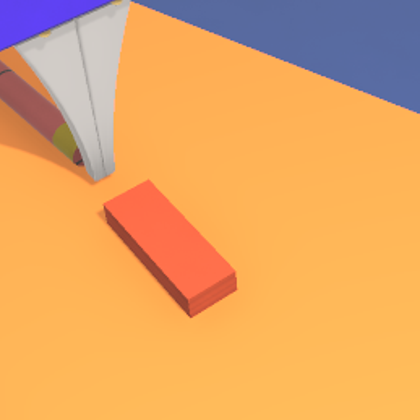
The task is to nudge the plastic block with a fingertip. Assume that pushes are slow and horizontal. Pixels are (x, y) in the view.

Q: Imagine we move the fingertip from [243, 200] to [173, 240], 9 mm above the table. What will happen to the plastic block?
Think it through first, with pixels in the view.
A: In the view, it goes mostly left.
The center of mass is at [168, 246].
The push's line passes through the center of mass.
Pushing left, through the center of mass, slides it with almost no turn.
Answer: It slides along with almost no turn.
